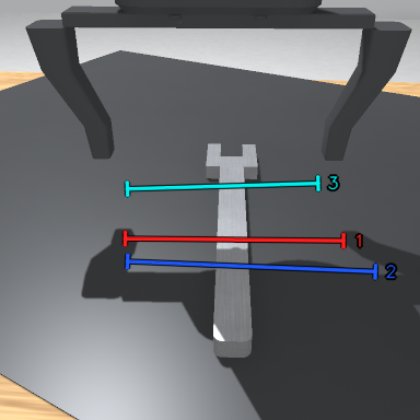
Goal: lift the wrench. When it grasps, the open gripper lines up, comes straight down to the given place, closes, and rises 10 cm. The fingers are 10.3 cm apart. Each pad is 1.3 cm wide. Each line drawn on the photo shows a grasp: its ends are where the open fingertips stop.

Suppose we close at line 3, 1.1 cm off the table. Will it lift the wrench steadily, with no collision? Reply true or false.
false
